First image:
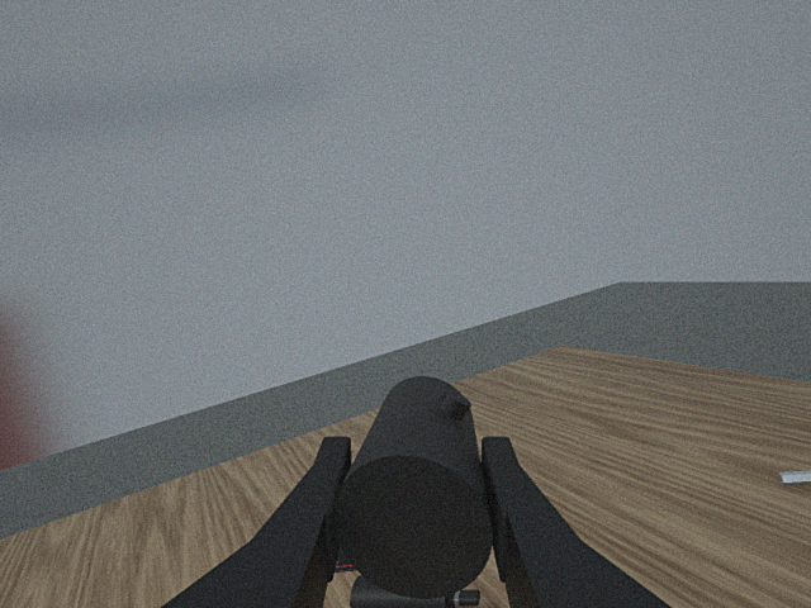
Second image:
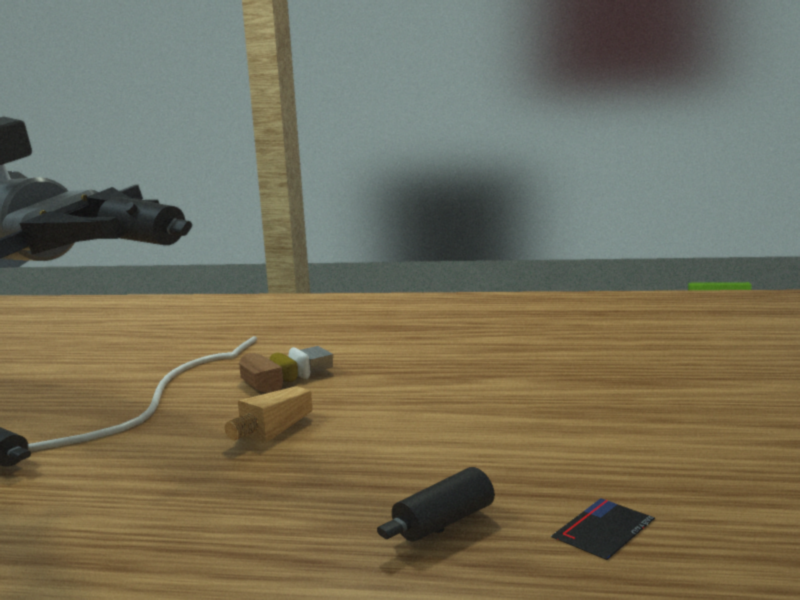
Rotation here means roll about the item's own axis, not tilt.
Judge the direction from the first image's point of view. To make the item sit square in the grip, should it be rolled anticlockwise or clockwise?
anticlockwise
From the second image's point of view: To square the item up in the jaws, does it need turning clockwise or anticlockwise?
clockwise
